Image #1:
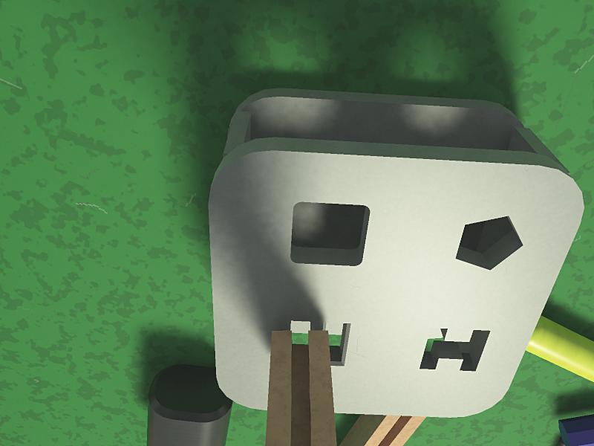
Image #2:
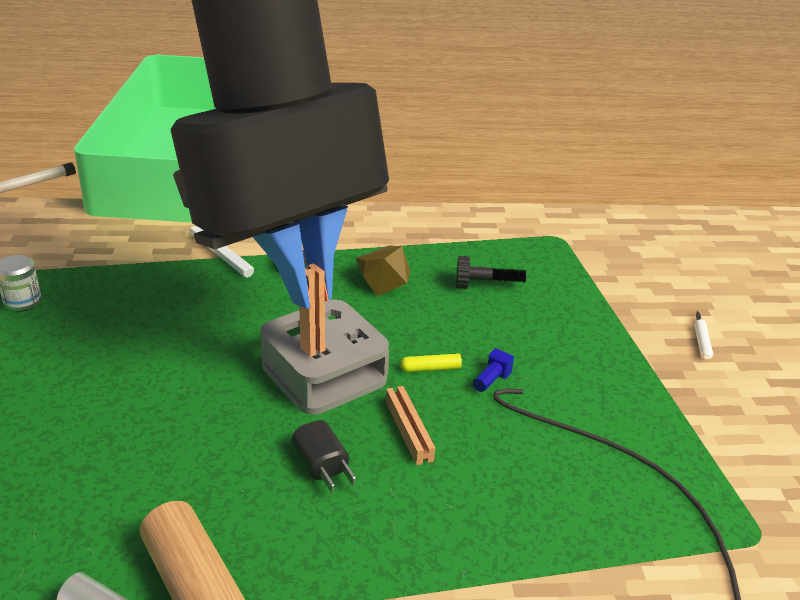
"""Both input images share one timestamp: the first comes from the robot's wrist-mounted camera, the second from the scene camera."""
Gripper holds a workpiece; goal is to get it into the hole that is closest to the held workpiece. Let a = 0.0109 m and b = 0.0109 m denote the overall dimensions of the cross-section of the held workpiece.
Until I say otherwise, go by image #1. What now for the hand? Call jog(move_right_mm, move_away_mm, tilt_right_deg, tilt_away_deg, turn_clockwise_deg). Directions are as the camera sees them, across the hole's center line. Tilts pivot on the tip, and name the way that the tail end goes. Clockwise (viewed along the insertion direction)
jog(3.4, 0.6, -1, 2, 4)
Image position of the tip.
[300, 350]
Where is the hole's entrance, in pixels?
[317, 344]
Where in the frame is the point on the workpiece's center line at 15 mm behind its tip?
[300, 414]
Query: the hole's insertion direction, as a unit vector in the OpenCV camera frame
[0.00, -0.55, 0.83]
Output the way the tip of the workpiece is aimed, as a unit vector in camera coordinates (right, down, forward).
[-0.01, -0.52, 0.85]
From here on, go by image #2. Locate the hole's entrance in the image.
[317, 350]
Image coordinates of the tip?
[312, 349]
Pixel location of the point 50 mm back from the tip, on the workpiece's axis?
[311, 279]
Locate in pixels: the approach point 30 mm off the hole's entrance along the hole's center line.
[317, 310]
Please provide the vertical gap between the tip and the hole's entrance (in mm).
2 mm
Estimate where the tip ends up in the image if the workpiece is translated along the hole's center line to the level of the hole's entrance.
[312, 352]
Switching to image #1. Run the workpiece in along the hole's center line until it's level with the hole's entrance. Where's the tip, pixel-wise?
[300, 342]
